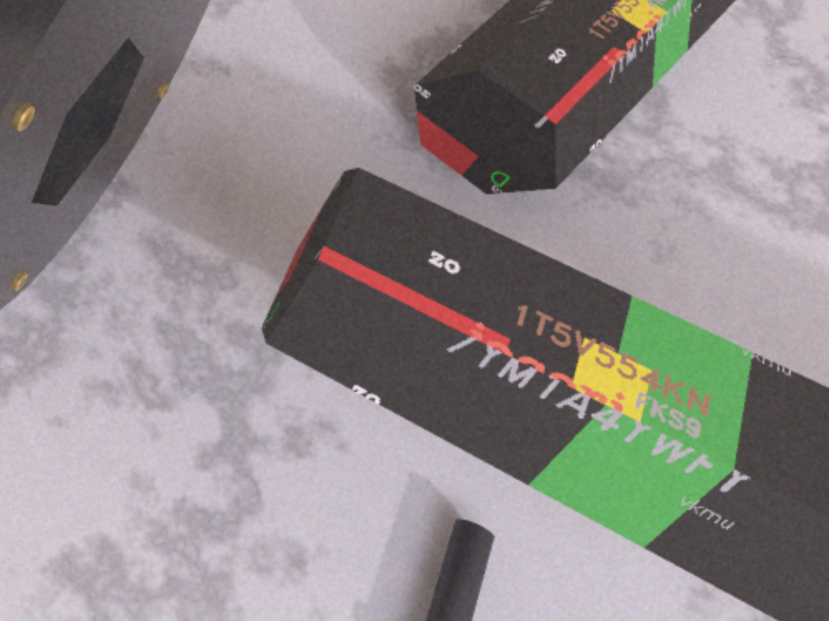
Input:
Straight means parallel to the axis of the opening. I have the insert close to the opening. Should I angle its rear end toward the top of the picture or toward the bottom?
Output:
Bottom

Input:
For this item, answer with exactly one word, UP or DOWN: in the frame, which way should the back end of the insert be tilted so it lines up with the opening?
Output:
DOWN

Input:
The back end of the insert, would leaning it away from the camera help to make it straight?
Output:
No

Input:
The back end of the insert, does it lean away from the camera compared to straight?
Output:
Yes
